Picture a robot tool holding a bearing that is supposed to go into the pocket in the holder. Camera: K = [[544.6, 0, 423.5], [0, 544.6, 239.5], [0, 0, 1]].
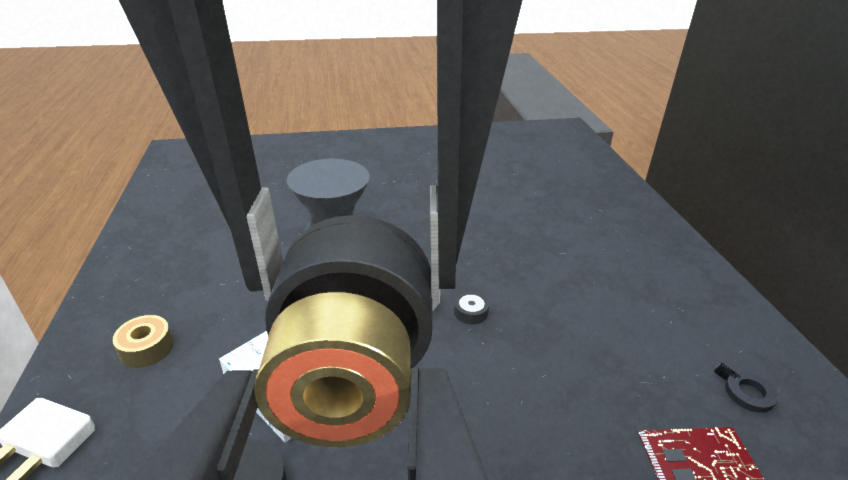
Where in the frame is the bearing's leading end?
(339, 348)
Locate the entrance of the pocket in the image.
(348, 329)
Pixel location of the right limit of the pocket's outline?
(416, 341)
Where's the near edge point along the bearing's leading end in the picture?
(350, 293)
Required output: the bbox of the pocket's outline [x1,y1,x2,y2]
[278, 272, 418, 378]
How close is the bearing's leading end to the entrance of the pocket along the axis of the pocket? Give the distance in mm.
5.9 mm
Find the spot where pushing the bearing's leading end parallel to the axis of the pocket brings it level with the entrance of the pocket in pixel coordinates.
(342, 333)
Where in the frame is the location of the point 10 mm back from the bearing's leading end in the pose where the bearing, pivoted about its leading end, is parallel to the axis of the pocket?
(334, 375)
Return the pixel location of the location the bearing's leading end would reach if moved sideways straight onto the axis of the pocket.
(346, 343)
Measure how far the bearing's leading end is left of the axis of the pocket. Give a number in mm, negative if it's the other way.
+1.4
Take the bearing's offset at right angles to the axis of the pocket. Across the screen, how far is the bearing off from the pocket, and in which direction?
1.4 mm to the left
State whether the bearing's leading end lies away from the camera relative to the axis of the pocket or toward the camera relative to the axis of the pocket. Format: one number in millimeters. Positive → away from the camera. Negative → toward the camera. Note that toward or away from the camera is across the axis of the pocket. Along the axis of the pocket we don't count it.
+2.0
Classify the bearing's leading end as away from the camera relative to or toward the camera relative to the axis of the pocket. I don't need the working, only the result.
away
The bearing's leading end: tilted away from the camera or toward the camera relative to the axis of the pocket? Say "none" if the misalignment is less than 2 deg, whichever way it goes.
none
